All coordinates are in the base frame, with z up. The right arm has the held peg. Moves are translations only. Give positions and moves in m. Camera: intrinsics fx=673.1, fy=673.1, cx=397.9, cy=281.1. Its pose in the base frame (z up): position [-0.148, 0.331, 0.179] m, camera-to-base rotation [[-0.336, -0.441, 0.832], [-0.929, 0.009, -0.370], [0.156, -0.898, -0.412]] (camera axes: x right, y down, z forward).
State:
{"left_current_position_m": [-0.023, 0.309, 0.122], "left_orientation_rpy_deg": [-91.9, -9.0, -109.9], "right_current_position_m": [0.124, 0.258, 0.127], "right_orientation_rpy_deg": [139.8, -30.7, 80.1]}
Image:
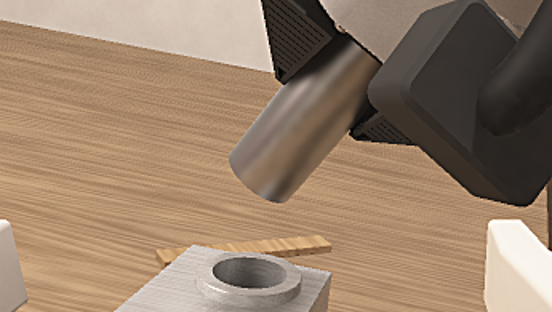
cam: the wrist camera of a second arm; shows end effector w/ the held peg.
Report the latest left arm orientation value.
[-91.9, -9.0, -109.9]

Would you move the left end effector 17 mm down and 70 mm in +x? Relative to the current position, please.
[0.070, 0.000, -0.017]
